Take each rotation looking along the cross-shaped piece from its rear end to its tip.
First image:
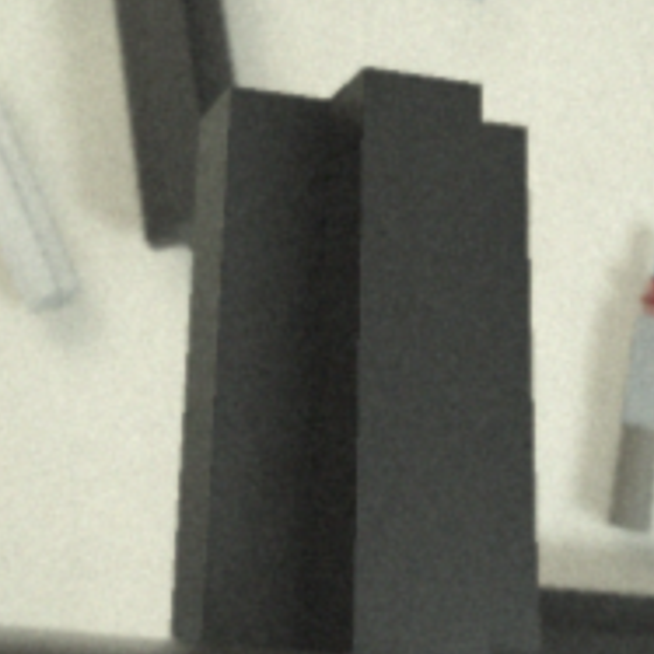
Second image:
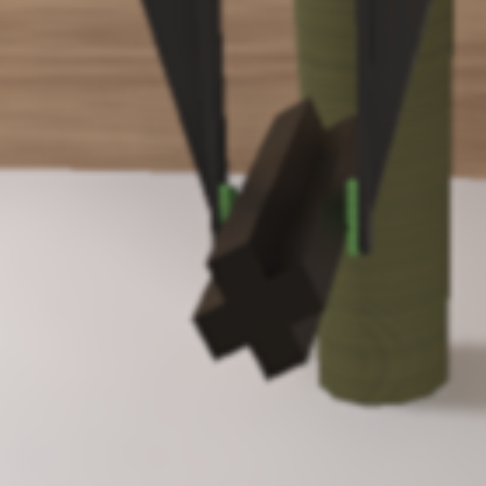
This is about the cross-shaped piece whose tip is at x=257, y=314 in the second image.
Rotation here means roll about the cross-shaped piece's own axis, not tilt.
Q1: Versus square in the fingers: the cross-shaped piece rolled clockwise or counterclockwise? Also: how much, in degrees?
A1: 23° clockwise
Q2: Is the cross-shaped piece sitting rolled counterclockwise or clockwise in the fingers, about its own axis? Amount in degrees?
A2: 23° clockwise
